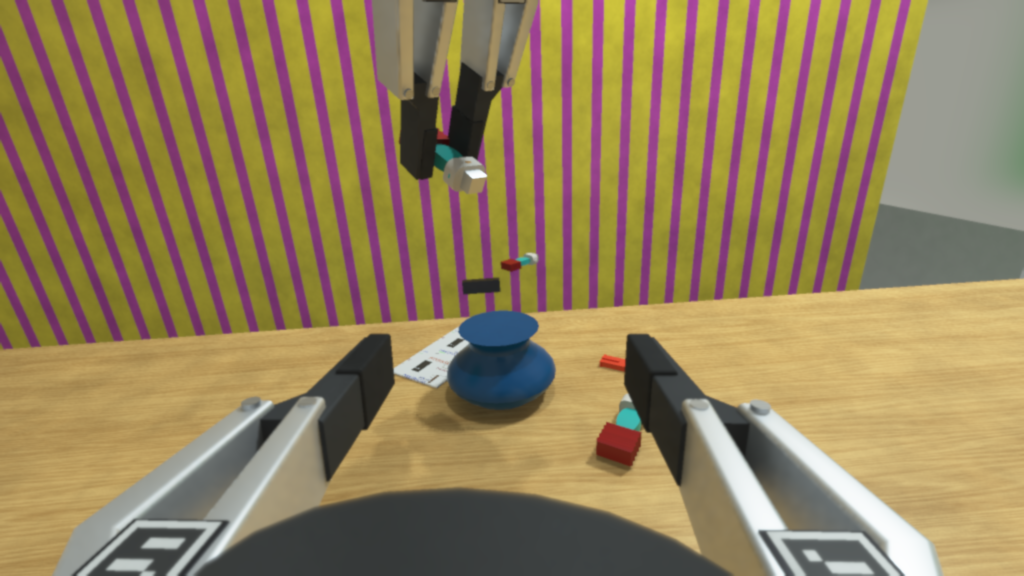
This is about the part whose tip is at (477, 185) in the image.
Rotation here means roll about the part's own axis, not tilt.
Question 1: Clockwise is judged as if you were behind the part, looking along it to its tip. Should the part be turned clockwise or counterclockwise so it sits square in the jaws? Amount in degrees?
8° clockwise
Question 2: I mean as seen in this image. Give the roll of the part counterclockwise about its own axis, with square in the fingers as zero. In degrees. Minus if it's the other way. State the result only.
-8
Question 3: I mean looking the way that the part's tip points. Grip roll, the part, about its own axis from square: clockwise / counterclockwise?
Counterclockwise
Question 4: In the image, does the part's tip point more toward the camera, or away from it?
Toward
